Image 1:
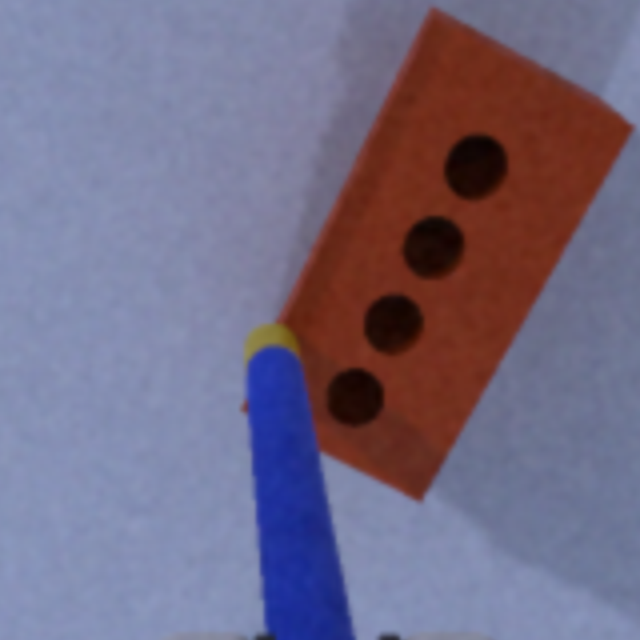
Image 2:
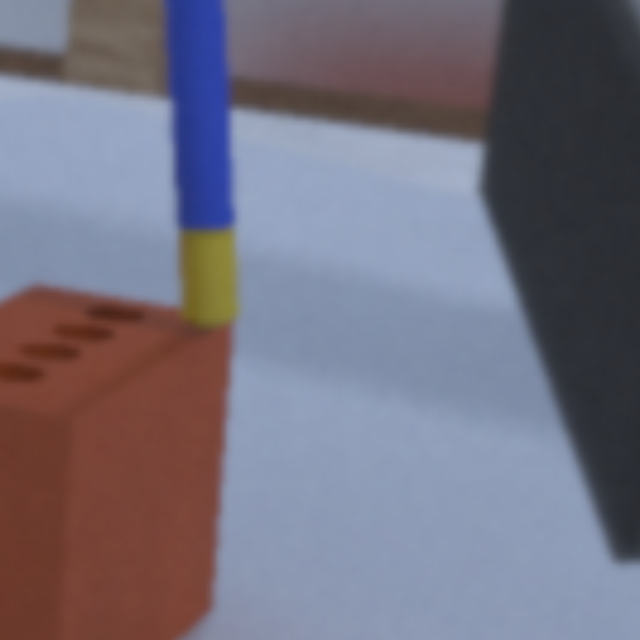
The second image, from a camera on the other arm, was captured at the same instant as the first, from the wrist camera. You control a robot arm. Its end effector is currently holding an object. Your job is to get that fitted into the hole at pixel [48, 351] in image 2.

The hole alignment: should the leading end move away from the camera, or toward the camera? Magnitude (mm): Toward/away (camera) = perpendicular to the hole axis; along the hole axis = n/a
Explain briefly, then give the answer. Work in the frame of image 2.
Leading end at (210, 321), hole at (48, 351)
Gap along the axis ≈ 1.6 mm
Pushed straight in, it lands at (210, 332)
Its miss has a component of 31.1 px away from the camera
Scale that way ≈ 1.9 px/mm
Offset = 31.1 / 1.9 = 16.4 mm
So: toward, 16.4 mm

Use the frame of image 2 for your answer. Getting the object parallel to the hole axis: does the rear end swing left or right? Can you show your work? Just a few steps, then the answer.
Leading end at (210, 321)
30 mm back along its center line: (200, 112)
If it were straight, that would be at (226, 113)
The difference has a component of 25.9 px left
At about 7.27 px/mm, that's 25.9 / 7.27 = 3.6 mm
Its rear end leans asin(3.6 / 30) = 7° that way, so its leading end points right
So: right
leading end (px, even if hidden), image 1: (270, 349)
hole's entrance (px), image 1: (433, 248)
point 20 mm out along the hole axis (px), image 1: (435, 273)
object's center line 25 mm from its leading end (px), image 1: (277, 397)
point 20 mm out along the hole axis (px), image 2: (57, 208)
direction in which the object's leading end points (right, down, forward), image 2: [0.07, 0.99, 0.15]
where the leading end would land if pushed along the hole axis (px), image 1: (271, 346)
